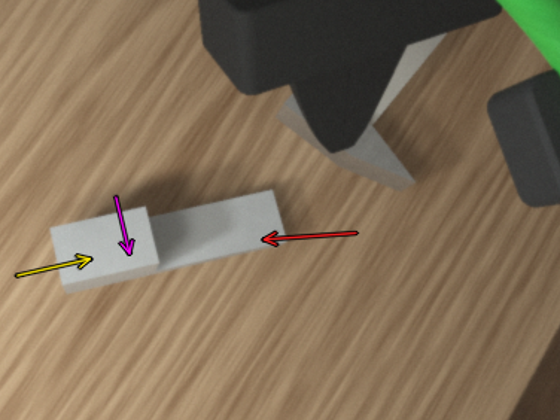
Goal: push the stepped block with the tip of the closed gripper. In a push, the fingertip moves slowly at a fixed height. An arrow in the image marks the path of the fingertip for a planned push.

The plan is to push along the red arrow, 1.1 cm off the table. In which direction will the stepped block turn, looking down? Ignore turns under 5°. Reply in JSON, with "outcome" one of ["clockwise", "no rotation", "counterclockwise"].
{"outcome": "no rotation"}
